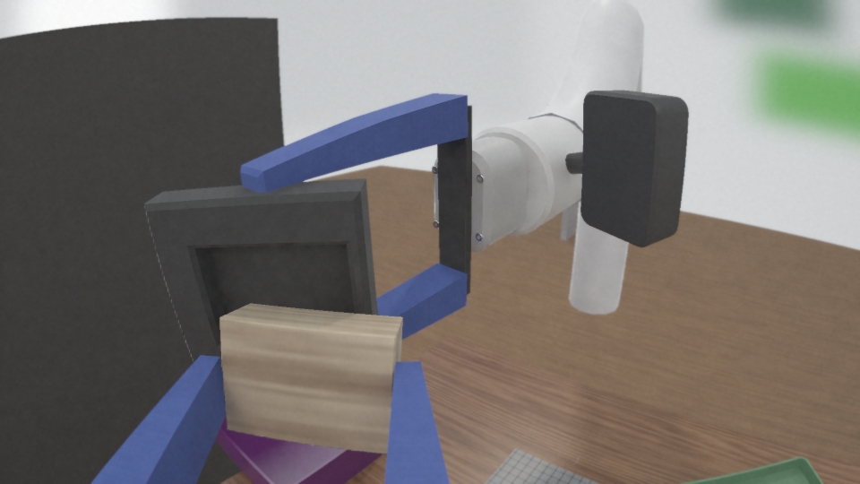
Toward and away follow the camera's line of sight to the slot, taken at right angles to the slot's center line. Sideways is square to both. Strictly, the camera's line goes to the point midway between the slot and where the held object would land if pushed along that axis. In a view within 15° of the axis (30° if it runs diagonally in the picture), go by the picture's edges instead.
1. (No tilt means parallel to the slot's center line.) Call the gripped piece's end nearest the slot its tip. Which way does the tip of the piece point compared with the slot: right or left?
Right
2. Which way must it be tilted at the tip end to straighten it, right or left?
left
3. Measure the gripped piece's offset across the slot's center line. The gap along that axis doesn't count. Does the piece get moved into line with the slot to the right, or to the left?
left
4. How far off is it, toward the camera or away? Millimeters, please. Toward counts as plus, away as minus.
-7.4 mm
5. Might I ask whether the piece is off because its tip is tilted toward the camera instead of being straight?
No
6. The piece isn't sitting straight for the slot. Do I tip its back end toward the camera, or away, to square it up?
Away
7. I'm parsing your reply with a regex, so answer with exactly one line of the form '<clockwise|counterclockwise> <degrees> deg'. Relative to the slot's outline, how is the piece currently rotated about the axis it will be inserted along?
clockwise 4.7 deg
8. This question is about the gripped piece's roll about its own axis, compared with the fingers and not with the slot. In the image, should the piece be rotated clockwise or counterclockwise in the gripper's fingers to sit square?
counterclockwise
